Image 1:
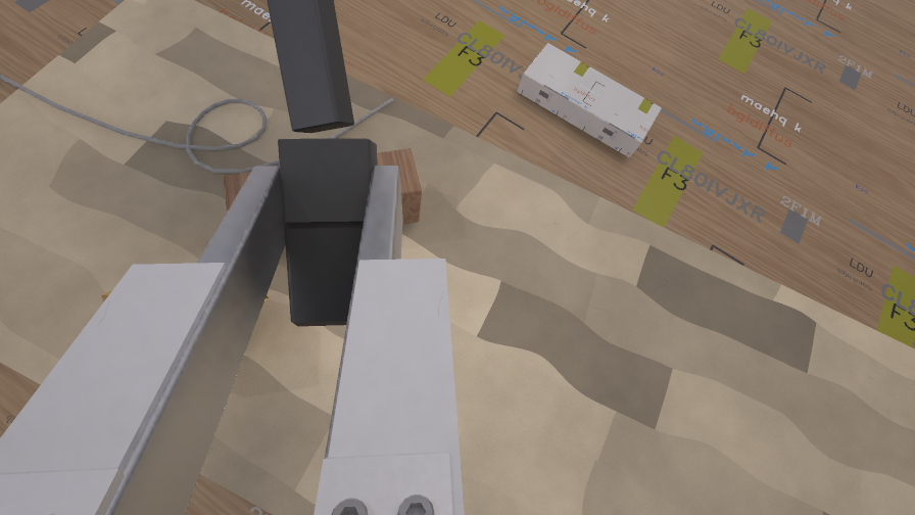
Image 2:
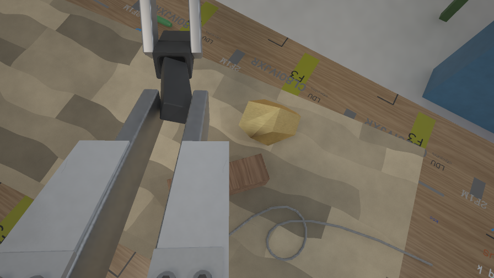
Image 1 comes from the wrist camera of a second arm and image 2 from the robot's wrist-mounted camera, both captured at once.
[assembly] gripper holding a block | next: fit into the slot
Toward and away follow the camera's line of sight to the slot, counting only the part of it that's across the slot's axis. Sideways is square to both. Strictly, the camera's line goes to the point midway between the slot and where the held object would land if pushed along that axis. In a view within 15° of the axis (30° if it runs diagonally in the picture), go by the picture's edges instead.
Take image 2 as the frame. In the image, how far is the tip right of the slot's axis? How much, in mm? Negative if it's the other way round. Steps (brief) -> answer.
Tip at [174, 66], slot at [172, 66]
Gap along the axis ≈ 3.5 mm
Pushed straight in, it lands at [174, 64]
Its miss has a component of 1.5 px right
Scale that way ≈ 1.5 px/mm
Offset = 1.5 / 1.5 = 1.0 mm
Answer: +1.0
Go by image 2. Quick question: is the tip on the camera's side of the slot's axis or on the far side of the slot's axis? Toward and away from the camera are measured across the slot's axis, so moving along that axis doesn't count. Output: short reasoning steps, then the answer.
Image 2: tip at [174, 66], slot at [172, 66]
Image 1: tip at [324, 128], slot at [330, 141]
Let g be the gap along the axis, d the offset away from image 2's camera, and s the offset to the right in image 2
s ≈ 1.0 mm
In image 2 it looks 0.1 mm out along the axis: 0.4 g + 0.92 d - 0.01 s = 0.1
In image 1 it looks 3.6 mm out along the axis: 1.0 g - 0.06 d - 0.04 s = 3.6
Solving: g = 3.6 mm, d = -1.4 mm
Answer: camera's side
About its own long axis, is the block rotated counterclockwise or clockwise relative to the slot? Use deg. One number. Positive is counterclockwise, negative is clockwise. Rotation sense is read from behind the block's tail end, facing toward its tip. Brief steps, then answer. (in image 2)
Across its tip, its midline runs from [163, 63] to [184, 69]
Matched to the slot, that would run from [163, 67] to [184, 66]
So it's rolled about 20° clockwise
Answer: -20
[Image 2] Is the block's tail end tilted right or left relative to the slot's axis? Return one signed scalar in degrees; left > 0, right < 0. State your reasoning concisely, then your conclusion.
Tip at [174, 66]
50 mm back along its center line: [176, 102]
If it were straight, that would be at [164, 102]
The difference has a component of 11.6 px right
At about 1.93 px/mm, that's 11.6 / 1.93 = 6.0 mm
Its tail end leans asin(6.0 / 50) = 7° that way, so its tip points left
Answer: -7
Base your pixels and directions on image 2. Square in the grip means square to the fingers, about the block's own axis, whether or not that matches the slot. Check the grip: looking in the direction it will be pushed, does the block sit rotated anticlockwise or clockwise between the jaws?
It sits rotated clockwise between the jaws.
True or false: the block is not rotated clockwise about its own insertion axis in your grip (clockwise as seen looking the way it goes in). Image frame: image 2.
False
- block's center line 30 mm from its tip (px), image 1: [304, 18]
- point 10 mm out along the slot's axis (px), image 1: [328, 106]
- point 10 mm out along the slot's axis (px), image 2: [171, 71]
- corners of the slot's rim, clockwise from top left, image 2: [158, 57], [184, 57], [186, 74], [161, 74]
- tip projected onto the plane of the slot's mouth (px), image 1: [324, 141]
